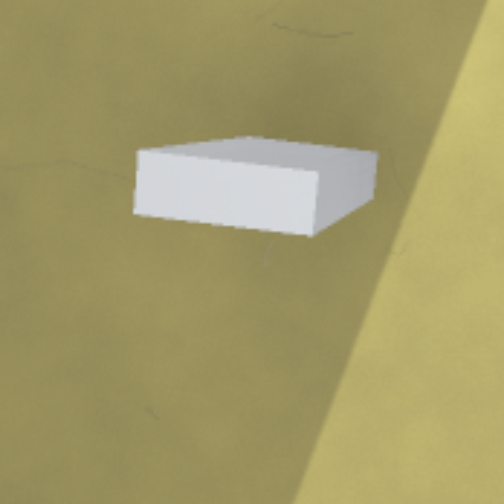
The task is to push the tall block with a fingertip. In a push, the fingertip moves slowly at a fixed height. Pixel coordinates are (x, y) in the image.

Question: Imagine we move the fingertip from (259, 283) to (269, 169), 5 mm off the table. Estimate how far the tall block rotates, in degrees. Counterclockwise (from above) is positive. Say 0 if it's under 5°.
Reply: -30
